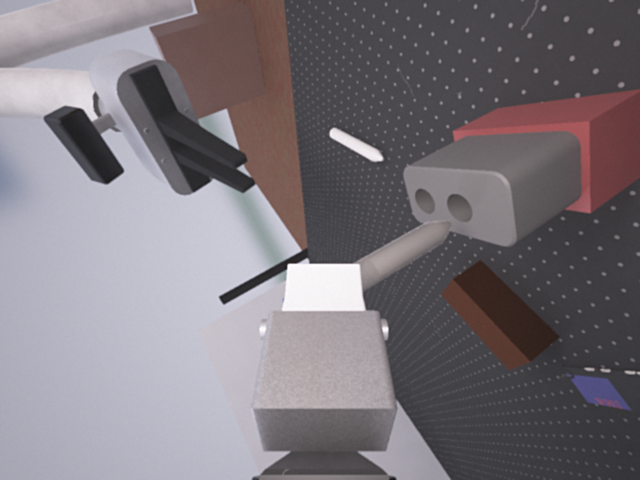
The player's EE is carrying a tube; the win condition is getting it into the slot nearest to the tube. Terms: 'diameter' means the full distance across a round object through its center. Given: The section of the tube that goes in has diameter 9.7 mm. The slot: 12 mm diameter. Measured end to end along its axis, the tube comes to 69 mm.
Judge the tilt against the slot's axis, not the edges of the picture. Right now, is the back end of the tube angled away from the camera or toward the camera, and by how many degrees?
Toward the camera, 4 degrees

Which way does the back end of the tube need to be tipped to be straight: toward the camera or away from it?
The back end needs to be tipped away from the camera.

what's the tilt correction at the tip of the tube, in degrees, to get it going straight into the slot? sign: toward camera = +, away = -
+4°

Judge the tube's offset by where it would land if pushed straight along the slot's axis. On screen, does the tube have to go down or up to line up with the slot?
Up

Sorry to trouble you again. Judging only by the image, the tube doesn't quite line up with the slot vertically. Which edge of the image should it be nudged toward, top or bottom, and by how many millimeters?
Top, 3.2 mm

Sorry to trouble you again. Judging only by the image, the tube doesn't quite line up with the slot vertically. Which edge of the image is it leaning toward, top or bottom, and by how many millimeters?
Bottom, 3.2 mm

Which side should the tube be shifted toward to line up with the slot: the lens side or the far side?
the lens side

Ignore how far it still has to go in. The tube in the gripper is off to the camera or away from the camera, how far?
Away from the camera, 2.6 mm.
